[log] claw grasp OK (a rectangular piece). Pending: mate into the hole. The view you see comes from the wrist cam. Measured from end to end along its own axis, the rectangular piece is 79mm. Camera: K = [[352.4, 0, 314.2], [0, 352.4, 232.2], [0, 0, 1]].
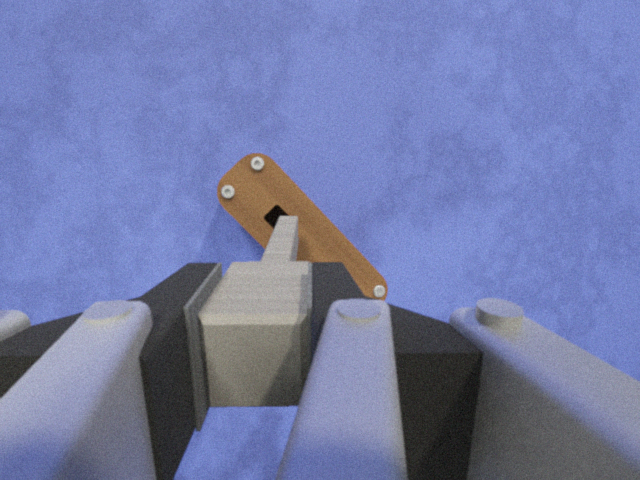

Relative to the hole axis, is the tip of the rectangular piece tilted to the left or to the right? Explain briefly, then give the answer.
Tip at [288, 230]
50 mm back along its center line: [274, 285]
If it were straight, that would be at [311, 251]
The difference has a component of 36.2 px to the left
At about 4.5 px/mm, that's 36.2 / 4.5 = 8.0 mm
Its tail end leans asin(8.0 / 50) = 9° that way, so its tip points to the right
Final answer: Right

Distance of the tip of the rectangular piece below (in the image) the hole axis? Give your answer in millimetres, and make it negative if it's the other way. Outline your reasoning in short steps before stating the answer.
Tip at [288, 230], hole at [280, 221]
Gap along the axis ≈ 10.6 mm
Pushed straight in, it lands at [286, 228]
Its miss has a component of 6.8 px toward the bottom of the picture
Scale that way ≈ 2.57 px/mm
Offset = 6.8 / 2.57 = 2.6 mm
Final answer: 2.6

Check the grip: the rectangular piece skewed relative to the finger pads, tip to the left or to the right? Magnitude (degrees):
0°

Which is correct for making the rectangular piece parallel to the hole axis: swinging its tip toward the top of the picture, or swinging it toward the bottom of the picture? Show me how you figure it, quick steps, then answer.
Tip at [288, 230]
50 mm back along its center line: [274, 285]
If it were straight, that would be at [311, 251]
The difference has a component of 34.3 px toward the bottom of the picture
At about 4.45 px/mm, that's 34.3 / 4.45 = 7.7 mm
Its tail end leans asin(7.7 / 50) = 9° that way, so its tip points toward the top of the picture
Final answer: Down

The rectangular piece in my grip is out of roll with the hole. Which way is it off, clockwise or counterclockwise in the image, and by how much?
Clockwise, by 43°.
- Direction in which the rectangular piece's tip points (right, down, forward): [-0.01, -0.25, 0.97]
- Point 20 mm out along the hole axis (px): [285, 225]
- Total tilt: 13°
